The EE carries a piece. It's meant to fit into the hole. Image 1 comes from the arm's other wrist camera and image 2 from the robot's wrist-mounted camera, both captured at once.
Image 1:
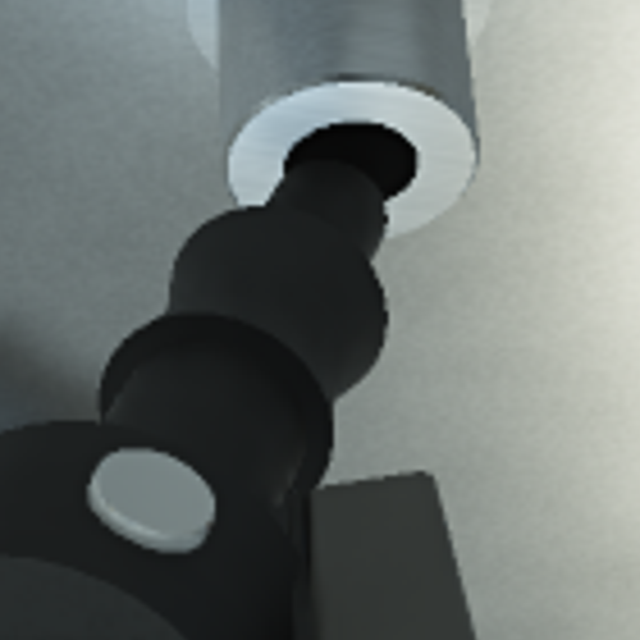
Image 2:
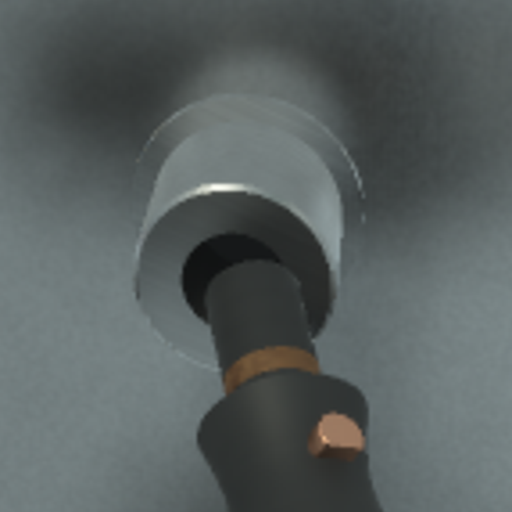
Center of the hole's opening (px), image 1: [351, 166]
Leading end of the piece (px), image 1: [330, 211]
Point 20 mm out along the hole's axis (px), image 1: [369, 416]
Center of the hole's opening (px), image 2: [234, 284]
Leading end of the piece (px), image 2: [251, 290]
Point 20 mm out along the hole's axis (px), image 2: [212, 401]
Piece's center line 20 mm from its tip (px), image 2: [300, 495]
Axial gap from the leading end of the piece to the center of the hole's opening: 2.9 mm
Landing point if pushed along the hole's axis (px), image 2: [253, 275]
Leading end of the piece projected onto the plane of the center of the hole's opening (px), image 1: [328, 177]
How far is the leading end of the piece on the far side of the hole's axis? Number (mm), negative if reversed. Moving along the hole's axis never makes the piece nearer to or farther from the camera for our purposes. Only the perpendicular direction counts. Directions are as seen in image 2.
-1.1
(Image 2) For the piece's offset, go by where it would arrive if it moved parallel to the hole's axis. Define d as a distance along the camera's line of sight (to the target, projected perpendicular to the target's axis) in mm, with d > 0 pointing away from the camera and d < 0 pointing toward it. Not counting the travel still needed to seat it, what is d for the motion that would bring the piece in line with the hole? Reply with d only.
1.1
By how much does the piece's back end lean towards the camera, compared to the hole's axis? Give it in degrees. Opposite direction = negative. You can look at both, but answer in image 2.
-23
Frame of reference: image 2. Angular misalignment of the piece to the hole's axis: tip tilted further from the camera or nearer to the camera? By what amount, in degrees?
Nearer, 23°
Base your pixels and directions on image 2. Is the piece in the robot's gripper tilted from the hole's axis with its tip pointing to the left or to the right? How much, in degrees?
Left, 19°
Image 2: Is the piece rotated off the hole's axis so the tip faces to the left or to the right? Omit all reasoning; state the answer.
Left
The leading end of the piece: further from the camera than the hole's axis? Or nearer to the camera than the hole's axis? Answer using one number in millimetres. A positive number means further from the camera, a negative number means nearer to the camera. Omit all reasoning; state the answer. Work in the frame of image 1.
0.9
